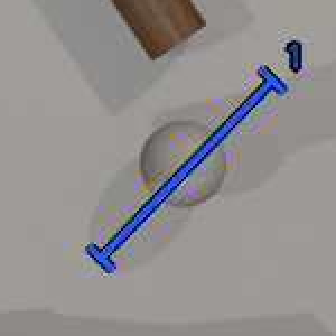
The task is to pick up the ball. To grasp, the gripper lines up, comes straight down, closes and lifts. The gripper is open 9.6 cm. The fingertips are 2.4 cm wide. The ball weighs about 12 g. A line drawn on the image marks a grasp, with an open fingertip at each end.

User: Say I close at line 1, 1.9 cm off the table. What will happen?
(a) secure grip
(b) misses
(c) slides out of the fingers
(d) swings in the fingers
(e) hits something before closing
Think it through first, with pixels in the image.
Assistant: Open fingertips: (100, 258) and (272, 80)
Way in: clear.
The fingers overlap it by 1.5 cm from their tips.
Width at the pads: 3.2 cm
Once gripped, the pads press on it about 10° from head-on.
Weight: about 12 g
Center of mass: (183, 163), 0.2 cm horizontally from the middle of where it's gripped
The pads can hold that.
Answer: a
